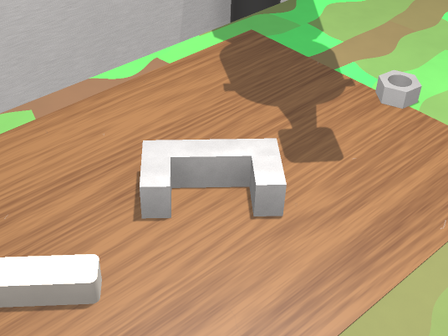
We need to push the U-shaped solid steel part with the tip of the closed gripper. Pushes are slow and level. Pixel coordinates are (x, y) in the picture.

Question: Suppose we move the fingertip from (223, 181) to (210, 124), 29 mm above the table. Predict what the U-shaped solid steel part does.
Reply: It slides, and turns counterclockwise by about 25° (seen from above).
